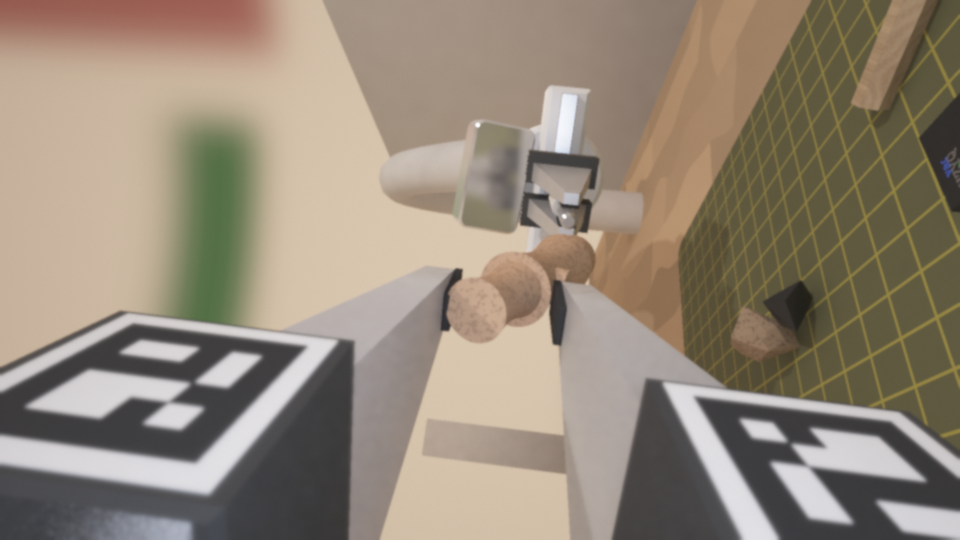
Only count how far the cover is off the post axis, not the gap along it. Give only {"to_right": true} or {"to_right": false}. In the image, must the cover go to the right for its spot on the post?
{"to_right": true}

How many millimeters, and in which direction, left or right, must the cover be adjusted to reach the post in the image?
4 mm, right

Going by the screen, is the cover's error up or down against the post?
The error is up on the screen.

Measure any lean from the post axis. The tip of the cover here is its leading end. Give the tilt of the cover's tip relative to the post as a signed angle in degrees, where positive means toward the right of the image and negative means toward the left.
+22°

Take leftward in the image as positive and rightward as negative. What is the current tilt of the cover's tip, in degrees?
-22°

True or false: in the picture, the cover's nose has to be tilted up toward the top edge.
True

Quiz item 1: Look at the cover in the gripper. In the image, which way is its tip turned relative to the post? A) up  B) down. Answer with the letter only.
B

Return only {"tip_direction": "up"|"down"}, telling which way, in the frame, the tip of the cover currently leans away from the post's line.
{"tip_direction": "down"}
